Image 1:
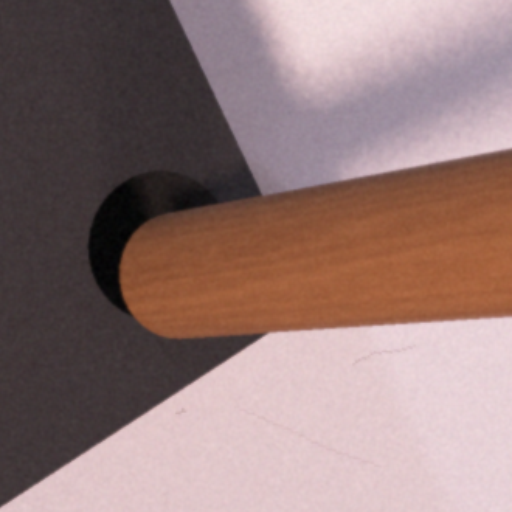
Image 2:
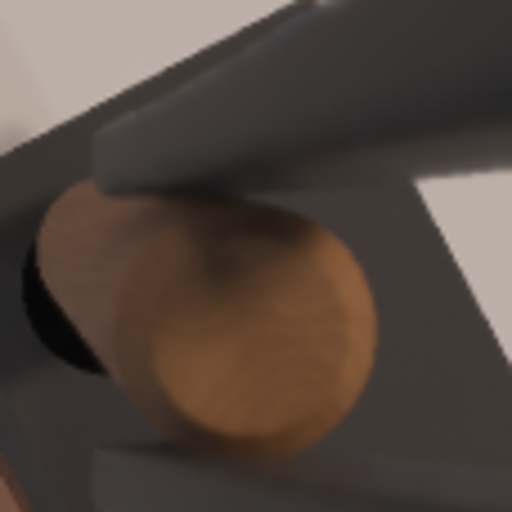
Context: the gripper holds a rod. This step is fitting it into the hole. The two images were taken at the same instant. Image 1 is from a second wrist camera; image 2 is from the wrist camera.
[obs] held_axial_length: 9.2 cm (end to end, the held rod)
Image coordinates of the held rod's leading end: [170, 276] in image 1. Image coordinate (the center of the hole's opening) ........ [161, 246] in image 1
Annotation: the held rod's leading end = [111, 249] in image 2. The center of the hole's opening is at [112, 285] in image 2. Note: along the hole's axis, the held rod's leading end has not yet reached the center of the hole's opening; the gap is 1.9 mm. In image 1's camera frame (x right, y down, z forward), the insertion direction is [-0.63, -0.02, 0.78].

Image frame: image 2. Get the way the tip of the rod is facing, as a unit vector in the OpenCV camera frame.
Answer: [-0.08, -0.09, 0.99]
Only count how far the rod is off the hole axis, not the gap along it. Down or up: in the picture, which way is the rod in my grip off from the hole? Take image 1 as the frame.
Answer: down
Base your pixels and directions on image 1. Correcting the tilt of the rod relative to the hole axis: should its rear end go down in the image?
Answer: Yes
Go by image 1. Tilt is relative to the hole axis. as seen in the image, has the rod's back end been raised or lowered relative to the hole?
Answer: it's been raised.
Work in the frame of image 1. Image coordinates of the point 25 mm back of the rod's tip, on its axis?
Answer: [279, 262]
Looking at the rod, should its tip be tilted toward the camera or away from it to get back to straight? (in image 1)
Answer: away
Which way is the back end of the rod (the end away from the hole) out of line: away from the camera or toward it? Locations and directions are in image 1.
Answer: Away from the camera
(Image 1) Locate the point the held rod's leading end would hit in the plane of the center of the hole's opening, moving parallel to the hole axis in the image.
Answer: [164, 275]
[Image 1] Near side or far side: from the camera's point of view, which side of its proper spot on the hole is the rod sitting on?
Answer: Far side
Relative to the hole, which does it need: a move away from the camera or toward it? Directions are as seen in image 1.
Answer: toward
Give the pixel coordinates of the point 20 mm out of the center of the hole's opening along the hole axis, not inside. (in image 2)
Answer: [147, 277]
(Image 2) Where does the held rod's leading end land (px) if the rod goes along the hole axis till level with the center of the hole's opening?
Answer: [108, 250]
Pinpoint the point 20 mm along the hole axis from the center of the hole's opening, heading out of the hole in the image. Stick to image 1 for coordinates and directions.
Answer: [233, 252]
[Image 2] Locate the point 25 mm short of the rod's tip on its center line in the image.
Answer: [135, 264]
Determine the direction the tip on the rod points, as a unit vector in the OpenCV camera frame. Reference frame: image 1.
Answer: [-0.69, 0.09, 0.72]
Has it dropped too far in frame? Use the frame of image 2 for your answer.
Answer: No
